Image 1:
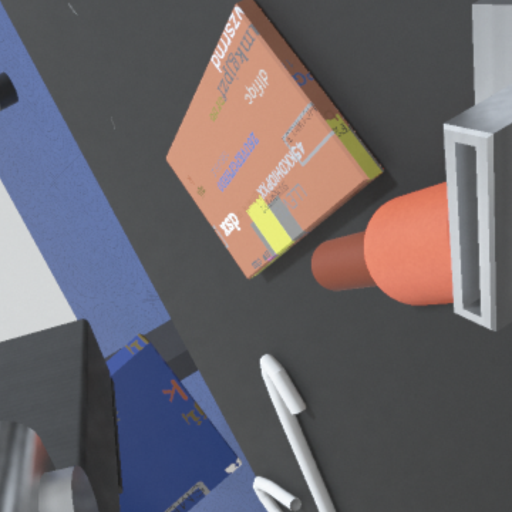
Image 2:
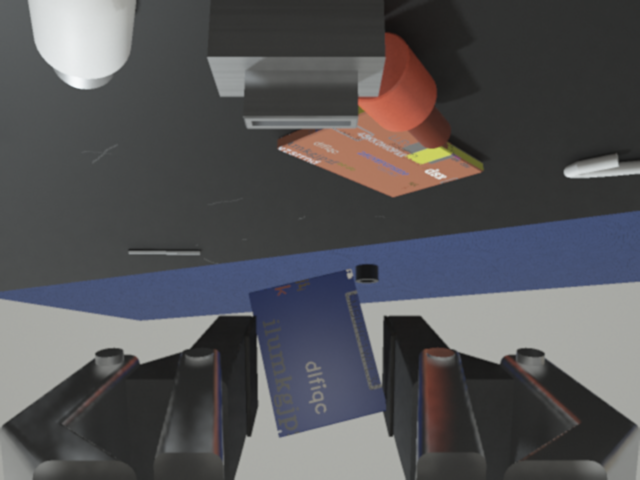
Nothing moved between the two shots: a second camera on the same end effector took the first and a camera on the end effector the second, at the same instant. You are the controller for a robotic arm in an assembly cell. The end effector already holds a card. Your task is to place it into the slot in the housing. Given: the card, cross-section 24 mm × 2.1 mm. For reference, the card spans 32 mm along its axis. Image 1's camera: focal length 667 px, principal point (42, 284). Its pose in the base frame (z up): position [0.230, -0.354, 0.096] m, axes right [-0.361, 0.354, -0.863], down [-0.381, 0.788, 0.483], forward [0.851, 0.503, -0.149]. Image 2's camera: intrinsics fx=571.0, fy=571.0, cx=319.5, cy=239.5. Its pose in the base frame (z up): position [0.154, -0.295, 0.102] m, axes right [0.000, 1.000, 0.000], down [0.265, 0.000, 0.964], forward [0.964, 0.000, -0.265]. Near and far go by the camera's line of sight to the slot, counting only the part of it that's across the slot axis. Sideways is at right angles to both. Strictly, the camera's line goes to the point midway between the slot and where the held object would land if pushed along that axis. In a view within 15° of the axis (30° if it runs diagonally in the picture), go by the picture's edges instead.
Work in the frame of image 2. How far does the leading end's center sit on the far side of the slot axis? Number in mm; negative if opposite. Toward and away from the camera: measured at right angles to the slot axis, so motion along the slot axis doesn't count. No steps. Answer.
0

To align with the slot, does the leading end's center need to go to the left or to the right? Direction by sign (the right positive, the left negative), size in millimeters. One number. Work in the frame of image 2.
0
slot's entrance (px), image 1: (468, 235)
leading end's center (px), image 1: (195, 402)
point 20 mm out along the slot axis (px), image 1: (336, 316)
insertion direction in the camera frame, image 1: [0.86, -0.48, 0.15]
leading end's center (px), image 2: (300, 281)
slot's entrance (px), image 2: (301, 123)
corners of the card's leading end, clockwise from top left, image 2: (248, 292), (351, 268), (350, 270), (249, 294)
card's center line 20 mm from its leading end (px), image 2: (320, 368)
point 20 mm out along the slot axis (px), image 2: (300, 199)
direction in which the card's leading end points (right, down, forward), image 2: [-0.24, -0.94, 0.26]
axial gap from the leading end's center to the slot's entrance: 40 mm
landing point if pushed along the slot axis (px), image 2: (301, 123)
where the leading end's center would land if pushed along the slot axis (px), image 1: (467, 234)
